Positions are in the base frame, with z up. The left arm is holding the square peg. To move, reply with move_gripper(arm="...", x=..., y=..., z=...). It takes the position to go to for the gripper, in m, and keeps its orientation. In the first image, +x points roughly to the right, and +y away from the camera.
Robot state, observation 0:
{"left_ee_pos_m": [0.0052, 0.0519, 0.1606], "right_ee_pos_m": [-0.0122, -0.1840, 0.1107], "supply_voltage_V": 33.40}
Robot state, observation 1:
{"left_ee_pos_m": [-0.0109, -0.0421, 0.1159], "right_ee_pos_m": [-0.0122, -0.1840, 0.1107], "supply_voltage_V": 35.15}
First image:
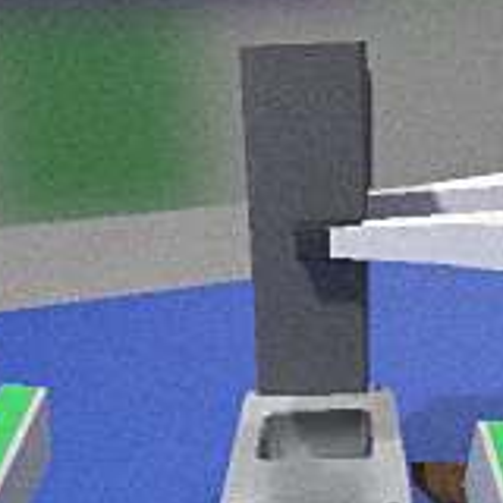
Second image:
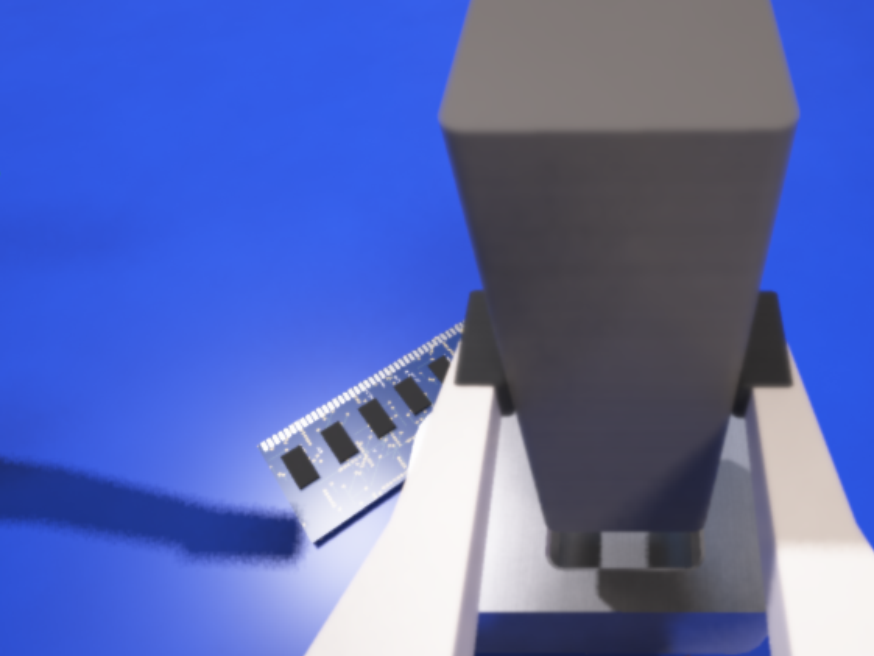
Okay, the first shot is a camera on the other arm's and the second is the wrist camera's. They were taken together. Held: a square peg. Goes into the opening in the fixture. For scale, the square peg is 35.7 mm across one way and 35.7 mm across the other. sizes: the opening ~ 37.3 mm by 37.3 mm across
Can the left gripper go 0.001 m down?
move_gripper(arm="left", x=-0.0109, y=-0.0421, z=0.1149)
